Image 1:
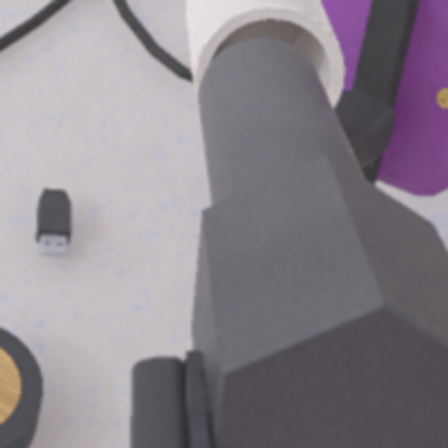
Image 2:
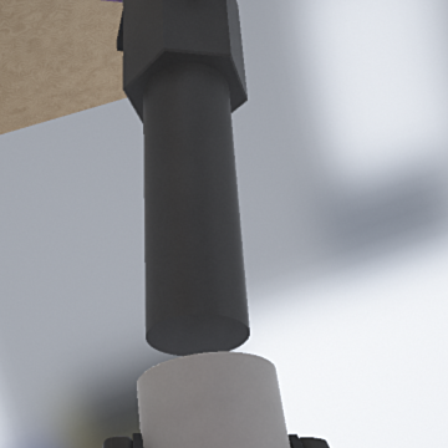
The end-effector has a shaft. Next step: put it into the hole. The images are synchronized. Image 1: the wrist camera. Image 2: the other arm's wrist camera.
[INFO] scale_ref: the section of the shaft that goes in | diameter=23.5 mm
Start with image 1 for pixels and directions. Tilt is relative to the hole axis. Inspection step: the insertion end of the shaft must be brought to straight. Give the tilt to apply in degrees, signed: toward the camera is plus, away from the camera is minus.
4°
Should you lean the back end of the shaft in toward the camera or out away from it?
away
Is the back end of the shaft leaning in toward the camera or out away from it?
toward
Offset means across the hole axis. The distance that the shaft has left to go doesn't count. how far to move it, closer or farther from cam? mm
farther, 1.0 mm
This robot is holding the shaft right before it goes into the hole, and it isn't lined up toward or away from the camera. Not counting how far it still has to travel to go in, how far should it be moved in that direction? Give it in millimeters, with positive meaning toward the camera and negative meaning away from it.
-1.0 mm
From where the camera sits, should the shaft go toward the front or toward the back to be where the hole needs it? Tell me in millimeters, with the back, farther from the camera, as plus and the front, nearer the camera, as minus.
+1.0 mm
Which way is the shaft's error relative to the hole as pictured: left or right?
Left
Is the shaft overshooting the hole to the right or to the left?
left
